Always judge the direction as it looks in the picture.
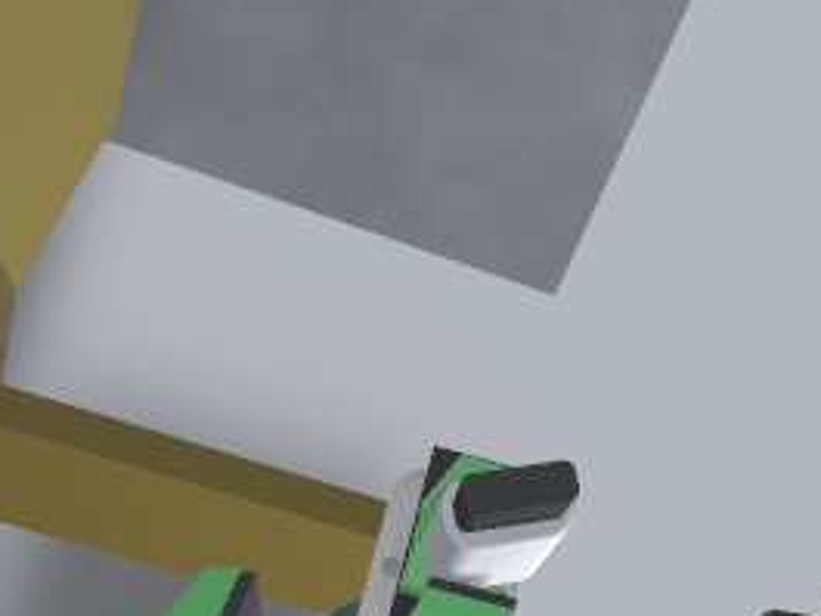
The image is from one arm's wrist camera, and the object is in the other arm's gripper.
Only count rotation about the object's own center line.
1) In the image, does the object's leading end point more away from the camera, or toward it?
Toward
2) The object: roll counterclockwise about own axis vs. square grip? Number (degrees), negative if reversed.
24.3
